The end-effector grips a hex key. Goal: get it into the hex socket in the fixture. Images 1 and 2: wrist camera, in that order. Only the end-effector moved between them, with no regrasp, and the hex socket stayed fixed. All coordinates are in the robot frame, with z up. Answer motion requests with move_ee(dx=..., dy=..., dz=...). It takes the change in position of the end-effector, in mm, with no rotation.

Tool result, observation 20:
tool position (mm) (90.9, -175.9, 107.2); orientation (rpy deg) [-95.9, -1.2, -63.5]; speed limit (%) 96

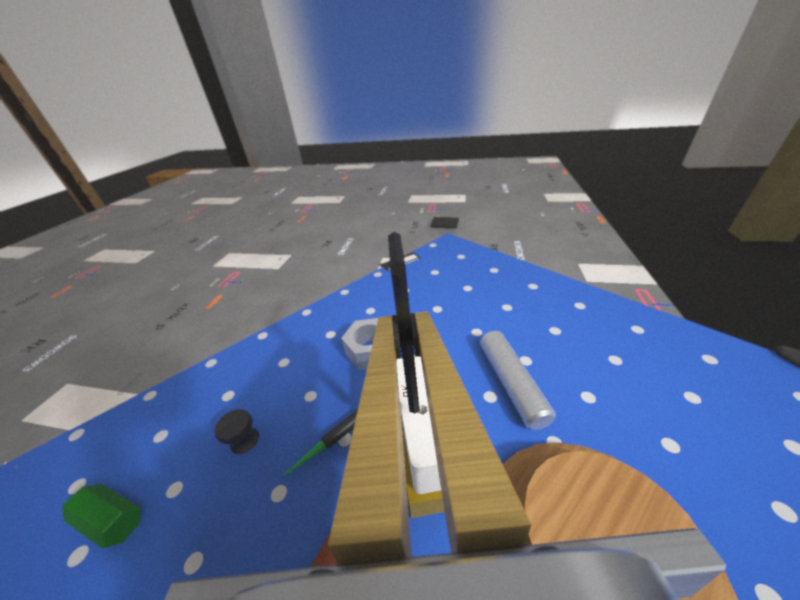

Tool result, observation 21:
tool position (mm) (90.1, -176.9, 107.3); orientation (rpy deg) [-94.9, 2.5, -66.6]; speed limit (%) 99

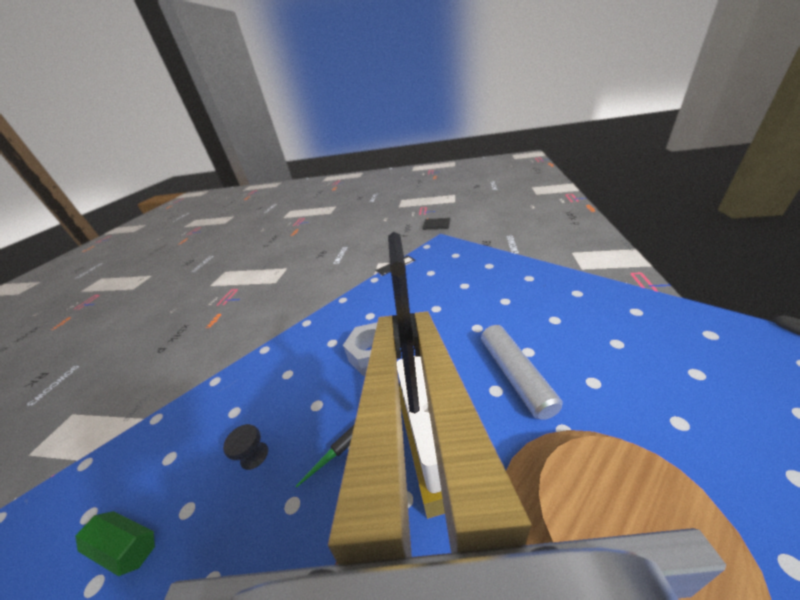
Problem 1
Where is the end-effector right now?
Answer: (90.1, -176.9, 107.3)
